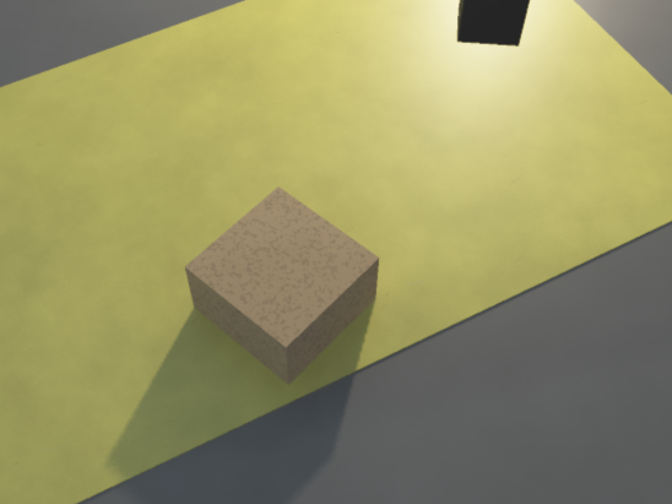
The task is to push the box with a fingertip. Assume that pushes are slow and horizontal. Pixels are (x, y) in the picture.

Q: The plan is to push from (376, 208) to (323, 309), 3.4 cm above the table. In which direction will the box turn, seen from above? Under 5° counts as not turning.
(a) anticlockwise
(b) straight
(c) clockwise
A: c

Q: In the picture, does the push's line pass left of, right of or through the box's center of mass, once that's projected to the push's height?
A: Right of it

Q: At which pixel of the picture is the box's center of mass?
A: (283, 283)
